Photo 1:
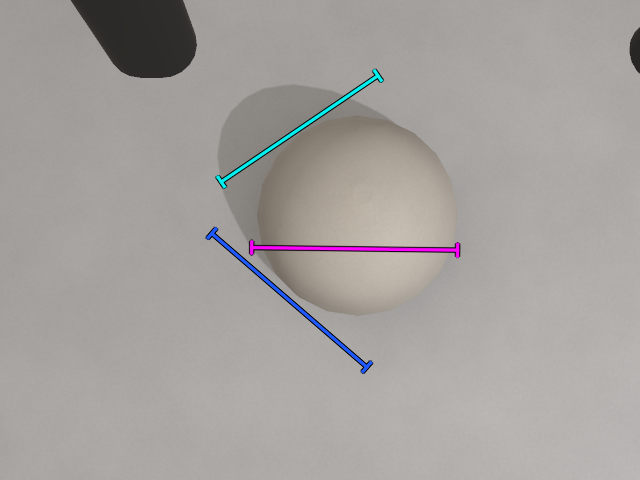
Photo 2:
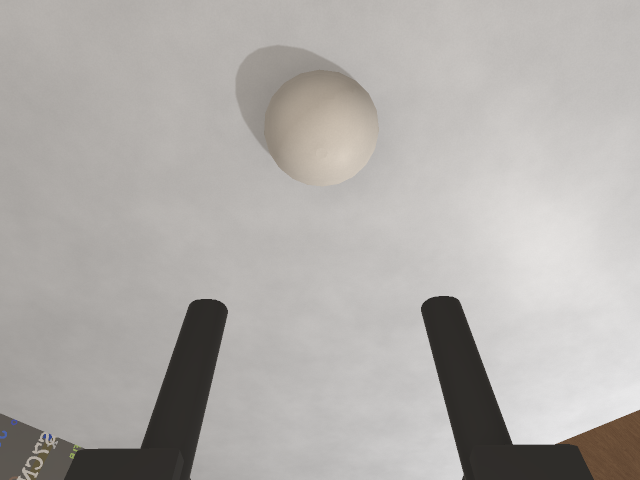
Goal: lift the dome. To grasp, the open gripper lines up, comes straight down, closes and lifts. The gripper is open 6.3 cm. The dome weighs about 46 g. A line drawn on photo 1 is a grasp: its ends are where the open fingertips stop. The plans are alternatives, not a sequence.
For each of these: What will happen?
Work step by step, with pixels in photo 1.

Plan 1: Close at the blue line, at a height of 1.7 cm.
Open fingertips: [211, 233] and [366, 367]
Way in: clear.
Between the pads: nothing. They close 0.4 cm to the side of it.
Answer: The fingers miss it, and close on air.

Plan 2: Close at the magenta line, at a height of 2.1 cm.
Open fingertips: [251, 247] and [457, 250]
Way in: clear.
The fingers overlap it by 1.1 cm from their tips.
They meet a corner or a slope.
That's too steep for friction to hold.
Answer: It slips out of the fingers as they lift.
